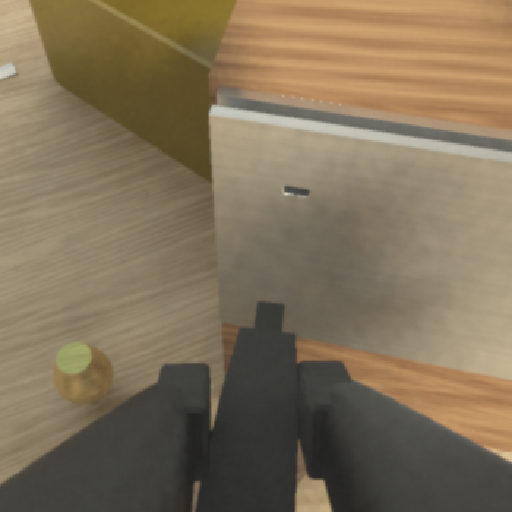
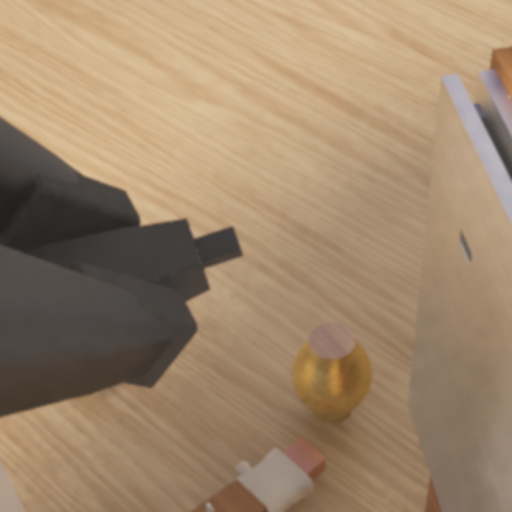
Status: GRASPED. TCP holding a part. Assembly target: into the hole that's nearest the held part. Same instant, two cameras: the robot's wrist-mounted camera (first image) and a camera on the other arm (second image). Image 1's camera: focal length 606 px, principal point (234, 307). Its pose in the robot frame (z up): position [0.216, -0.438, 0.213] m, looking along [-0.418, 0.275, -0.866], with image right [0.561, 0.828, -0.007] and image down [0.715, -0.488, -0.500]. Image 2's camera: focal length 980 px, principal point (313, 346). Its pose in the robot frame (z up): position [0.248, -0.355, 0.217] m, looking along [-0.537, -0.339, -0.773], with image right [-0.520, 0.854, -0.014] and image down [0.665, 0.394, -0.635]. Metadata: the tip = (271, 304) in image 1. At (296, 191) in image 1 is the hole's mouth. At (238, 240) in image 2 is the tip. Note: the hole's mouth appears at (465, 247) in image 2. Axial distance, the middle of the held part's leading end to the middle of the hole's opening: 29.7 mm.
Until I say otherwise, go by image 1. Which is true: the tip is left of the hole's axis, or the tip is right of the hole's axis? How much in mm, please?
Right, 0.2 mm
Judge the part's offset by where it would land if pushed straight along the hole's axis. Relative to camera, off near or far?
Near
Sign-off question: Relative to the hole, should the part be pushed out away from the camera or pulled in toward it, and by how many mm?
Out away from the camera, 8.2 mm
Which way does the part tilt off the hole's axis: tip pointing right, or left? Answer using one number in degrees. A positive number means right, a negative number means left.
-6
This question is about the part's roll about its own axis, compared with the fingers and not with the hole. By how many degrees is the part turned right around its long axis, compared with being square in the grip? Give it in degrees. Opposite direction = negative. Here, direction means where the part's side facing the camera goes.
-1
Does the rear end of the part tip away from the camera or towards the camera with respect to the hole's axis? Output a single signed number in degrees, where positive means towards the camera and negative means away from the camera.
-8
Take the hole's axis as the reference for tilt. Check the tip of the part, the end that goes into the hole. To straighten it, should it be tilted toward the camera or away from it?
Away from it
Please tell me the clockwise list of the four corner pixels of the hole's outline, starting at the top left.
(283, 185), (309, 190), (308, 197), (283, 193)
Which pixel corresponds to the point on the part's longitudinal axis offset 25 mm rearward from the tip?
(250, 473)
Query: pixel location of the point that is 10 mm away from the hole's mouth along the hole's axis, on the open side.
(286, 233)
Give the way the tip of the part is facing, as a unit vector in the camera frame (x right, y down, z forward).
[0.14, -0.92, 0.37]
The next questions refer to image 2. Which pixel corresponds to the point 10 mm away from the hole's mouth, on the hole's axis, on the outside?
(391, 258)
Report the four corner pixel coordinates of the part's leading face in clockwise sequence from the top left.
(232, 224), (241, 248), (244, 257), (235, 233)
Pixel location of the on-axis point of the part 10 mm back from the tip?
(159, 266)
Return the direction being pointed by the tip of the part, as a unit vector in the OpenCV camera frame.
[0.95, -0.32, 0.06]
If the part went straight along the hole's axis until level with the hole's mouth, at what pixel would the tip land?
(474, 205)
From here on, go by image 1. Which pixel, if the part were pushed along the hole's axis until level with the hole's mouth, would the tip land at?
(304, 161)
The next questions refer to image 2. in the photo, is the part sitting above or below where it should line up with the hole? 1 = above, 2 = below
1
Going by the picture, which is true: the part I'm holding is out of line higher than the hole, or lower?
higher
